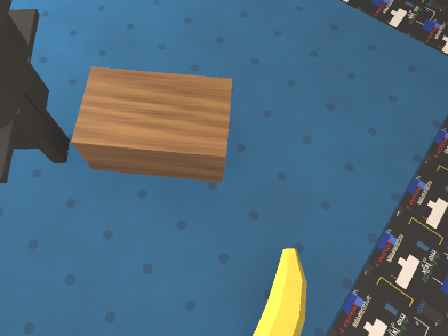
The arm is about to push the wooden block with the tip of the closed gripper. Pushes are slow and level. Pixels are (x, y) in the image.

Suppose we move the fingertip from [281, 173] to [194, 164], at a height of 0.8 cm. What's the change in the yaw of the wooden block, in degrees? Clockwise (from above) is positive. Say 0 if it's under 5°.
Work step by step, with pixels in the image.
In the image, it goes mostly left.
The center of mass is at [158, 126]. Projected to the push's height, it's at [161, 136].
The push's line passes below the center of mass.
Pushing left, below the center of mass, turns it clockwise.
Answer: 7
